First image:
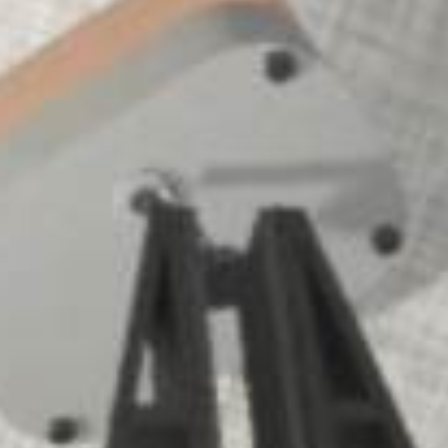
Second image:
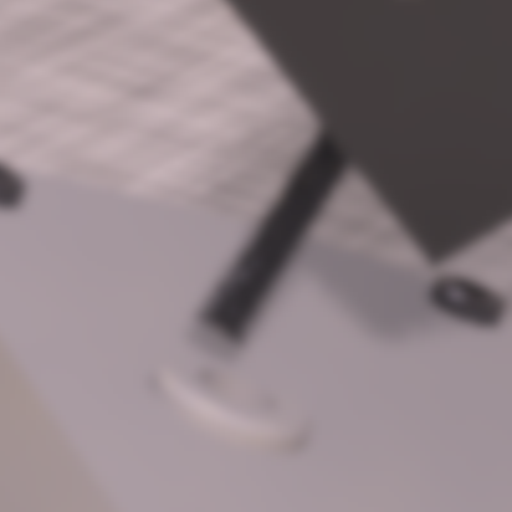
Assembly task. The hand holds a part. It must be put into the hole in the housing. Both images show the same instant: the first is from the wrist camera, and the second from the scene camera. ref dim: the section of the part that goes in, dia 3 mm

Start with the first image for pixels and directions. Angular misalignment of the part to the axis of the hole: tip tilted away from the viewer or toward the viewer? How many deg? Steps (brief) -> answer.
Tip at [160, 192]
10 mm back along its center line: [193, 238]
If it were straight, that would be at [172, 230]
The difference has a component of 16.3 px away from the viewer
At about 7.68 px/mm, that's 16.3 / 7.68 = 2.1 mm
Its rear end leans asin(2.1 / 10) = 12° that way, so its tip points toward the viewer
Answer: toward, 12°
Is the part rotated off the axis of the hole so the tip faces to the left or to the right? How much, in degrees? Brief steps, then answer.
Tip at [160, 192]
10 mm back along its center line: [193, 238]
If it were straight, that would be at [172, 230]
The difference has a component of 18.3 px to the right
At about 8.76 px/mm, that's 18.3 / 8.76 = 2.1 mm
Its rear end leans asin(2.1 / 10) = 12° that way, so its tip points to the left
Answer: left, 12°
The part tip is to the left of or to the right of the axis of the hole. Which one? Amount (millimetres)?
right, 2.0 mm
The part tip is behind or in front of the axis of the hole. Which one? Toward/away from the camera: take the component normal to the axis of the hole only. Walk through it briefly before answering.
The first image: tip at [160, 192], hole at [146, 202]
The second image: tip at [217, 330], hole at [237, 390]
Let g be the gap along the axis, d the offset away from the first image's camera, and s the offset to the right in the first image
s ≈ 2.0 mm
In the first image it looks -0.6 mm out along the axis: 0.45 g + 0.89 d - 0.01 s = -0.6
In the second image it looks 2.2 mm out along the axis: 0.95 g + 0.06 d + 0.31 s = 2.2
Solving: g = 1.8 mm, d = -1.5 mm
Answer: in front
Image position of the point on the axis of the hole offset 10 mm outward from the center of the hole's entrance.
[156, 239]
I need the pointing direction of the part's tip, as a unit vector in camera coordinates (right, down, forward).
[-0.26, -0.59, 0.76]
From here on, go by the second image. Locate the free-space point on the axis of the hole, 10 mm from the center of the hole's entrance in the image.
[318, 199]
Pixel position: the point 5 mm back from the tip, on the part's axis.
[275, 240]
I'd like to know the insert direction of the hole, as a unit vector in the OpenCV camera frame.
[-0.34, 0.87, 0.36]
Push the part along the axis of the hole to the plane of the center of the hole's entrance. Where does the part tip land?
[203, 364]
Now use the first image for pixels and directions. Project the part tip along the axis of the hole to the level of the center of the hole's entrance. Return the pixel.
[158, 186]
